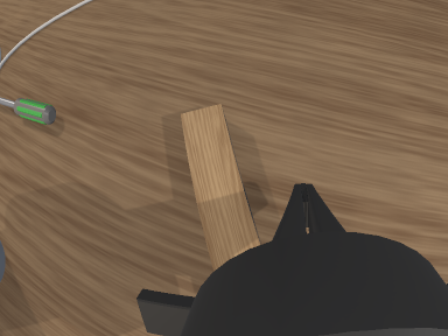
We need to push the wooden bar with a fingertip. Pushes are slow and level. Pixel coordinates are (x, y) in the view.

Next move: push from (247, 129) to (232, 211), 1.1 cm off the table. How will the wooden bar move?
It slides along with almost no turn.
